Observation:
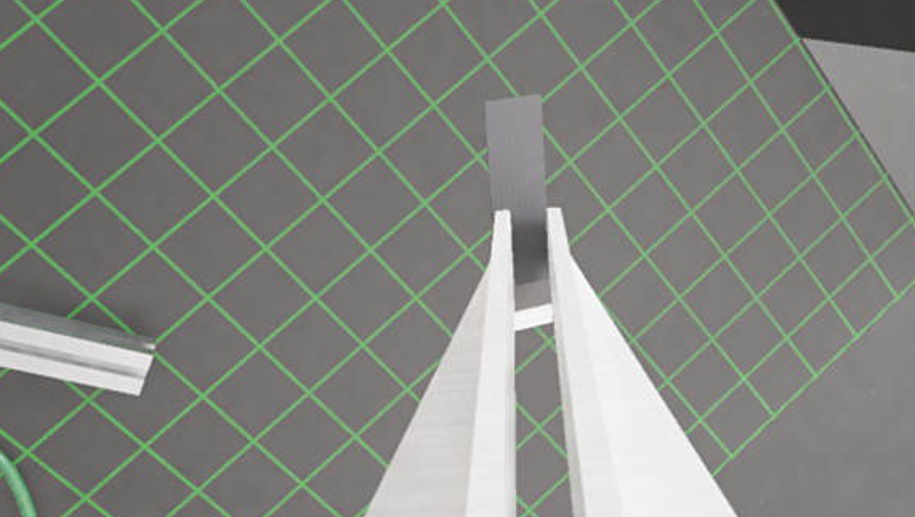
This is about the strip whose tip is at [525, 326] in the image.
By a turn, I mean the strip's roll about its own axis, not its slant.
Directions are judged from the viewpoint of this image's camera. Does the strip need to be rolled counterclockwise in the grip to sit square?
no

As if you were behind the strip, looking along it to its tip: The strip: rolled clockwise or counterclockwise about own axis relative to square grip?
counterclockwise
